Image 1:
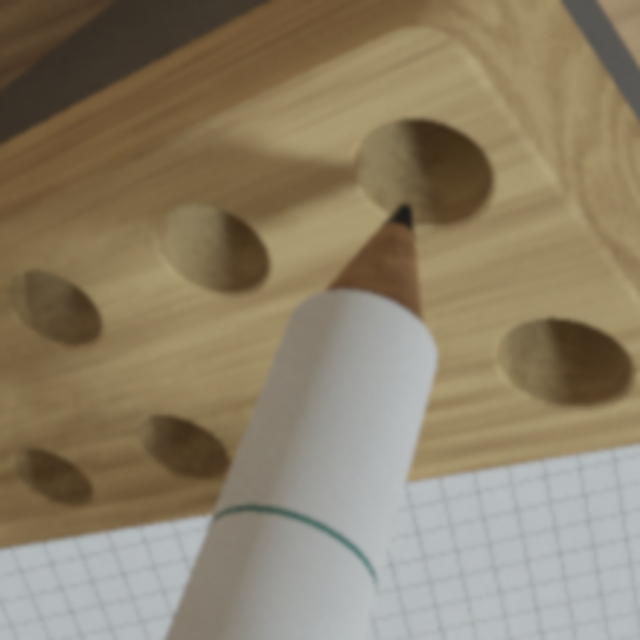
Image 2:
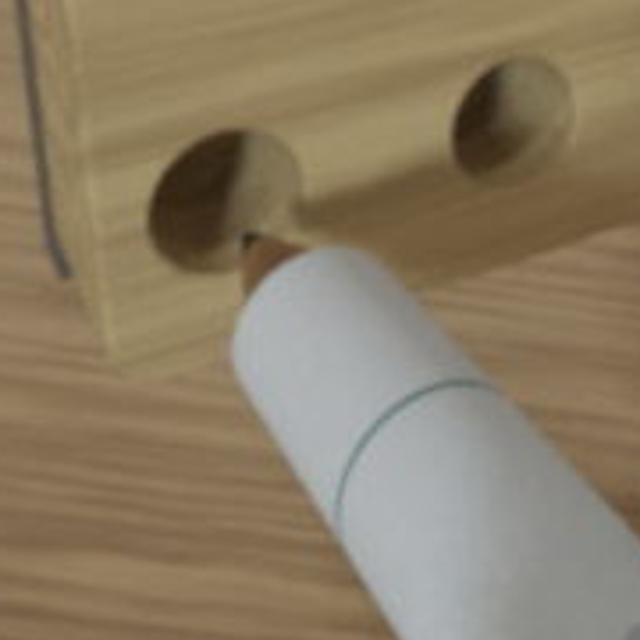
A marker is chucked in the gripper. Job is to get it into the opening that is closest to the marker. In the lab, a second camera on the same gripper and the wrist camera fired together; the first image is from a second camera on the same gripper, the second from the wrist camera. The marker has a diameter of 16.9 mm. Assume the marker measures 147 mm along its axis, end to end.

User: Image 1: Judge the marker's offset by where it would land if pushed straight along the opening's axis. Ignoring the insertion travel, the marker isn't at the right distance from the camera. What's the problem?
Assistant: It's too close to the camera.
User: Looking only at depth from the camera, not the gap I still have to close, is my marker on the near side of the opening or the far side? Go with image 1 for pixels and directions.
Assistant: It's on the near side.
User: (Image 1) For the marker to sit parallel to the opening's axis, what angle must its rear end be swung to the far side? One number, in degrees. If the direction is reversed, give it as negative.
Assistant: -1
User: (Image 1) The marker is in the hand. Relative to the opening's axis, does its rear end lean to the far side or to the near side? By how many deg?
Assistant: far side, 1°
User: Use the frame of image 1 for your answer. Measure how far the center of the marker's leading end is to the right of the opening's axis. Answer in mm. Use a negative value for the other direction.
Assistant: -1
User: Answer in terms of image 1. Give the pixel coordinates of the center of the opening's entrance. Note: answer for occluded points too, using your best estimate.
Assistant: (420, 176)
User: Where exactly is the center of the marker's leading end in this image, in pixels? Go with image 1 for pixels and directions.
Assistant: (405, 207)
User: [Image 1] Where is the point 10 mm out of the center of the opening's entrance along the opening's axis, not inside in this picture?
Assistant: (404, 225)
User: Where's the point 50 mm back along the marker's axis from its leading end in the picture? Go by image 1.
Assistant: (296, 541)
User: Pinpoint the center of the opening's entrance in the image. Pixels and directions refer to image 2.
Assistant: (230, 204)
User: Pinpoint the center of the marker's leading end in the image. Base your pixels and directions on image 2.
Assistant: (248, 238)
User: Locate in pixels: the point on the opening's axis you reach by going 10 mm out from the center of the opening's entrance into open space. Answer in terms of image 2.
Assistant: (255, 238)
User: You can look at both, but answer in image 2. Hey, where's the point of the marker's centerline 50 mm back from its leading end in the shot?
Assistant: (424, 465)
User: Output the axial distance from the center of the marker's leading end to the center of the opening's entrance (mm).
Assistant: 8 mm
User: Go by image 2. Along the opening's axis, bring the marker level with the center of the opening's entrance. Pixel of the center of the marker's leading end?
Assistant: (230, 212)
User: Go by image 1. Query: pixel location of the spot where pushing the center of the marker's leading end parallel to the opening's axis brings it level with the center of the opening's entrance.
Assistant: (417, 170)
